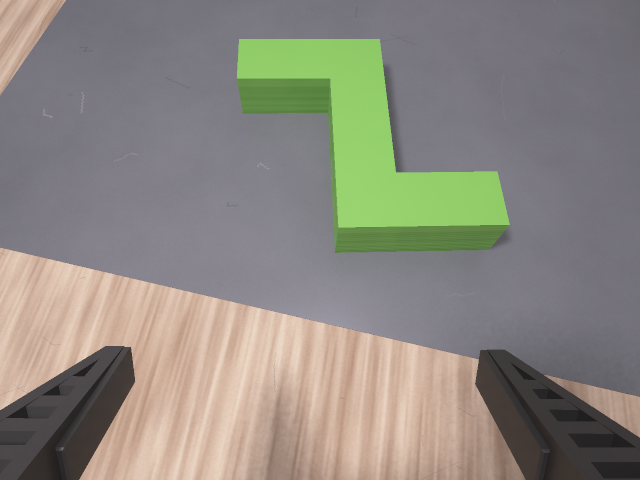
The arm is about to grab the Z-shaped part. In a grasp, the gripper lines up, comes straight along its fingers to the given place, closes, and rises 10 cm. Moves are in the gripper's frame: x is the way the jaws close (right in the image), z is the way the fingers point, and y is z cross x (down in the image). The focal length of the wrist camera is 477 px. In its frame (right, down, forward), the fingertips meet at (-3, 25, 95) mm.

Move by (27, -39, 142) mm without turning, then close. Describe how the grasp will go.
It's held firmly, and lifts cleanly.
